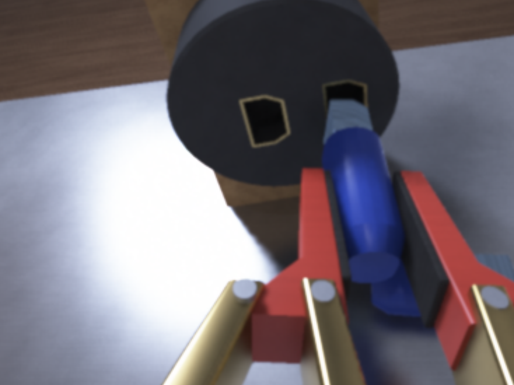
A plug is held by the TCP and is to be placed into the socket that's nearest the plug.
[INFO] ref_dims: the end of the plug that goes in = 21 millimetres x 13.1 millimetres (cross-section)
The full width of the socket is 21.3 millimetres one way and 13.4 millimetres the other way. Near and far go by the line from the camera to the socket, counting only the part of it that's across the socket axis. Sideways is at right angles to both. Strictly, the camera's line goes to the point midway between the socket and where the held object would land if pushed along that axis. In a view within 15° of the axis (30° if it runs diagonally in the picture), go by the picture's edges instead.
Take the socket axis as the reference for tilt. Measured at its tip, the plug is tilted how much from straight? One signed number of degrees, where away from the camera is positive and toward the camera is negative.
-3°
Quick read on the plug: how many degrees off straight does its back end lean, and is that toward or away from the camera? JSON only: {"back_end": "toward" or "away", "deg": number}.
{"back_end": "away", "deg": 3}
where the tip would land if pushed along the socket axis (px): [343, 118]
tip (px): [345, 121]
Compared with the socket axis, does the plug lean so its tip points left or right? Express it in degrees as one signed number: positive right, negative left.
7
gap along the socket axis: 1.7 mm
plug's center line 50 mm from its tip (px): [368, 253]
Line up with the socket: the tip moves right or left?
right
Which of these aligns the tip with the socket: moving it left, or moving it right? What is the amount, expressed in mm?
right, 2.2 mm
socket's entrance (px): [346, 106]
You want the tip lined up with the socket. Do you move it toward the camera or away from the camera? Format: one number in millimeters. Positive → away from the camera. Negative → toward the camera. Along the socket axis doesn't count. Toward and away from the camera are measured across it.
-5.0
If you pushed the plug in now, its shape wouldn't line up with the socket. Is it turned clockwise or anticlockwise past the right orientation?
It's turned clockwise past it.
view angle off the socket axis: 40°
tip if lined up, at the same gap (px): [347, 109]
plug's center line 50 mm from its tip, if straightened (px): [388, 243]
